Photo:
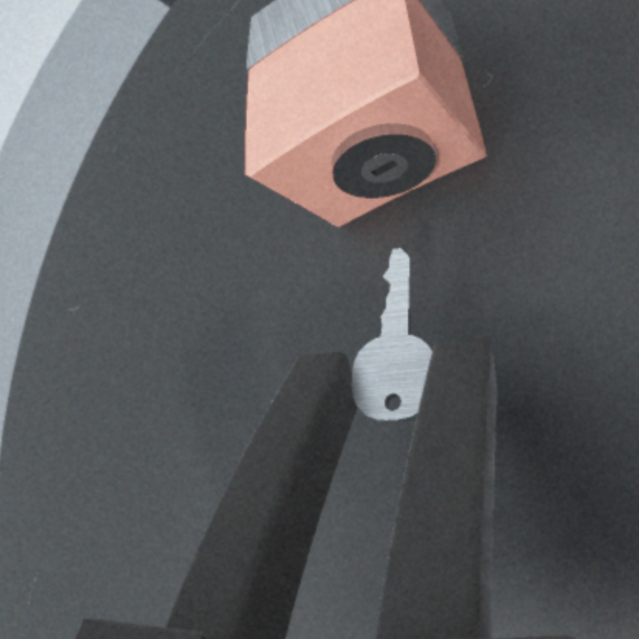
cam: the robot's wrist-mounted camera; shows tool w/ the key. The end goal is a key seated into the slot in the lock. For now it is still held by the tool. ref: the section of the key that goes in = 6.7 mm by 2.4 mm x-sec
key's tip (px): (398, 251)
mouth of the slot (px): (384, 168)
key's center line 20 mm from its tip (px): (395, 325)
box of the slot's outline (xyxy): [369, 159, 399, 176]
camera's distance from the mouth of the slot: 15.2 cm
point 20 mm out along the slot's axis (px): (394, 229)
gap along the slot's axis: 26.7 mm
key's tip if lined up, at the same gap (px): (398, 251)
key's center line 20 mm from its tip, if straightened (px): (411, 324)
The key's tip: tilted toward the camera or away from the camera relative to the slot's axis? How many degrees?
away, 1°
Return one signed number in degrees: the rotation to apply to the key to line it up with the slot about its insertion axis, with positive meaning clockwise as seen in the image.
-17
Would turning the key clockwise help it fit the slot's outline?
No.
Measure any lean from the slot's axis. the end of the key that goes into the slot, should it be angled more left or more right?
left
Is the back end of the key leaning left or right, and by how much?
Left, 11°
